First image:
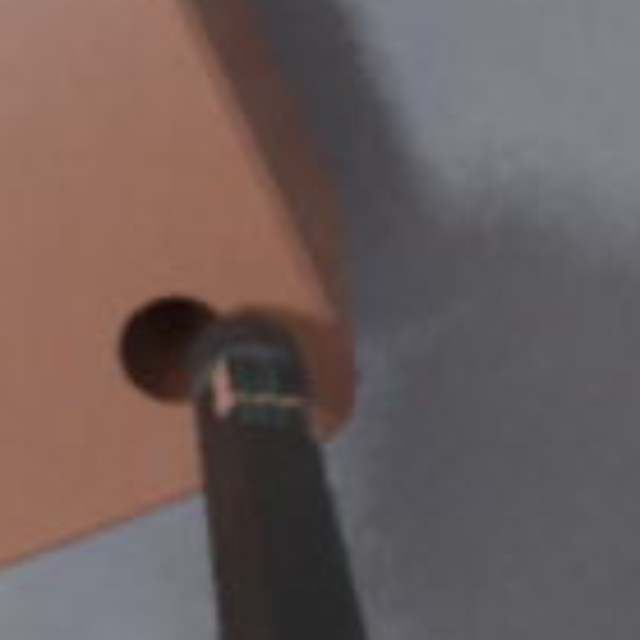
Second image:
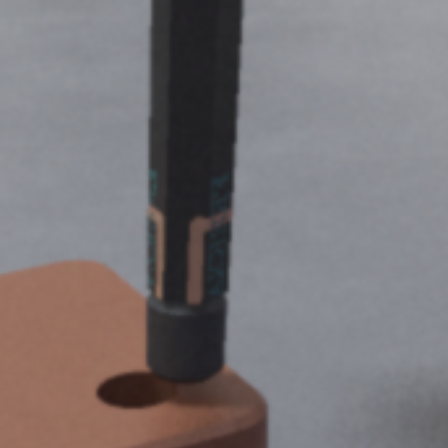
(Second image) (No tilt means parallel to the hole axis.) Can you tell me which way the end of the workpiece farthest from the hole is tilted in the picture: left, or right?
Right

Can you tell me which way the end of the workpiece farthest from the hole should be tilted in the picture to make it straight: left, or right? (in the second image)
Left

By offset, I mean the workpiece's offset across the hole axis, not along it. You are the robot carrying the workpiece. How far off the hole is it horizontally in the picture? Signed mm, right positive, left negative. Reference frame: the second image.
+5 mm

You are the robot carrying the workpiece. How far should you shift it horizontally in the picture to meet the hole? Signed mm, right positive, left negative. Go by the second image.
-5 mm
